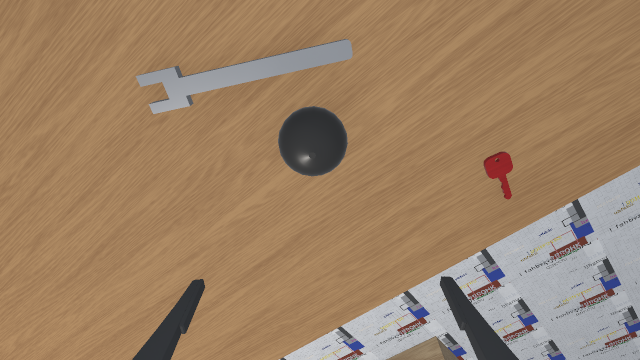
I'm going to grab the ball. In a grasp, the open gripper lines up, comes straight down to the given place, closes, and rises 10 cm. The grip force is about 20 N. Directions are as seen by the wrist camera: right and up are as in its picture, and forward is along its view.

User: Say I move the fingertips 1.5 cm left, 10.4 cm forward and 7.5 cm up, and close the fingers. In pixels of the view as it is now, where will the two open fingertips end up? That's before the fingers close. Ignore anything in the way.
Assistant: (234, 144) and (370, 142)

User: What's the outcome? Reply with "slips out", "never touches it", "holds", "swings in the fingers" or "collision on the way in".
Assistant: holds
